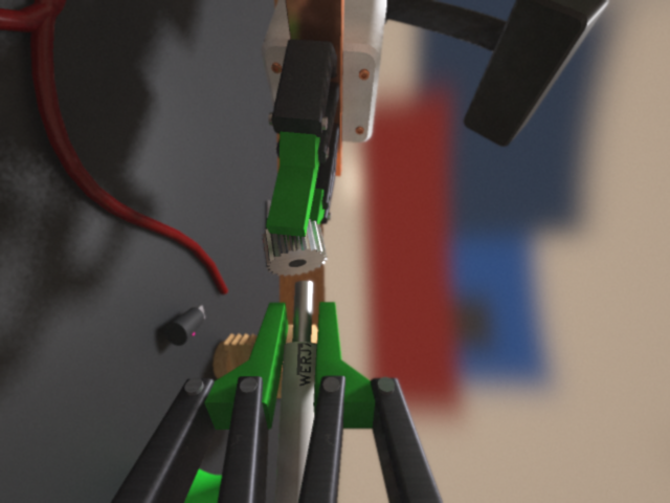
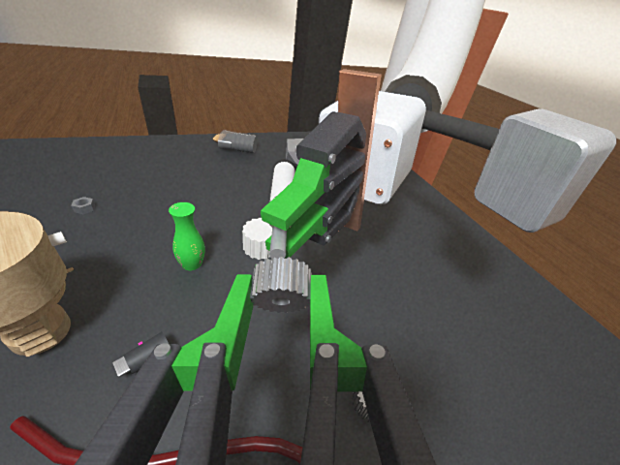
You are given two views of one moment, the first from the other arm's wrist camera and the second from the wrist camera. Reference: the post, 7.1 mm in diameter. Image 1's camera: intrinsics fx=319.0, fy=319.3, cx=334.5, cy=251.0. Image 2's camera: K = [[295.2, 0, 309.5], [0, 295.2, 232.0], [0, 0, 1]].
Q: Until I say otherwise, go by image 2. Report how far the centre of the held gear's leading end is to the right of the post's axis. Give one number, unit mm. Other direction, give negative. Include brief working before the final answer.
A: Leading end at x=282, y=271, post at x=277, y=254
Gap along the axis ≈ 7.6 mm
Pushed straight on, it lands at x=283, y=258
Its miss has a component of 6.3 px right
Scale that way ≈ 2.25 px/mm
Offset = 6.3 / 2.25 = 2.8 mm
Answer: 2.8
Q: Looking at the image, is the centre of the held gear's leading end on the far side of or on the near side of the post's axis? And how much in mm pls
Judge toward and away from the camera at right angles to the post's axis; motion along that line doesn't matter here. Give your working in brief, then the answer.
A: Image 2: leading end at x=282, y=271, post at x=277, y=254
Image 1: leading end at x=297, y=263, post at x=304, y=283
Let g be the gap along the axis, d the offset away from image 2's camera, and s the offset to the right in image 2
s ≈ 2.8 mm
In image 2 it looks 7.1 mm out along the axis: 0.72 g + 0.69 d - 0.01 s = 7.1
In image 1 it looks 7.9 mm out along the axis: 0.95 g - 0.07 d + 0.3 s = 7.9
Solving: g = 7.6 mm, d = 2.4 mm
Answer: Far side, 2.4 mm
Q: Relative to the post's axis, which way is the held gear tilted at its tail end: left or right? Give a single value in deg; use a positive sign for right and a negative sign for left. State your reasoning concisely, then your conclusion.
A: Leading end at x=282, y=271
10 mm back along its center line: x=281, y=293
If it were straight, that would be at x=281, y=290
The difference has a component of 0.1 px left
At about 2.46 px/mm, that's 0.1 / 2.46 = 0.0 mm
Its tail end leans asin(0.0 / 10) = 0° that way
Answer: 0
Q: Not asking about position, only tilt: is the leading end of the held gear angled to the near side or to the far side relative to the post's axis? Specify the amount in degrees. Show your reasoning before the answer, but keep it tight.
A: If it were straight, the held gear would be seen about 49° from end-on
It's seen about 62° from end-on
Its tail end leans 62 - 49 = 13° to the far side, so its leading end points to the near side
Answer: Near side, 13 degrees
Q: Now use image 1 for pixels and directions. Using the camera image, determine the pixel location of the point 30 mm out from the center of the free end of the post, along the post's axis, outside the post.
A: x=306, y=217
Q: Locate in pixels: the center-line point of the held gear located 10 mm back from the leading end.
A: x=293, y=241
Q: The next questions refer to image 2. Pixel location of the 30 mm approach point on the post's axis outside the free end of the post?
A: x=272, y=313
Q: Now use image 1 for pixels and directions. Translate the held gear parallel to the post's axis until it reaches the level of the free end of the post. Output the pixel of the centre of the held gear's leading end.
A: x=296, y=281
